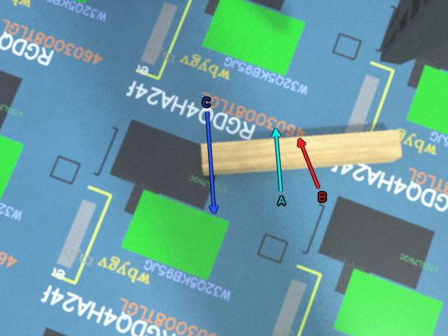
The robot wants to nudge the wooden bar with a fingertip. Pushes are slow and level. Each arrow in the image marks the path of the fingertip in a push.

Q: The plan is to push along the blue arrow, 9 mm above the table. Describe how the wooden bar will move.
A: It slides, and turns counterclockwise by about 30° (seen from above).
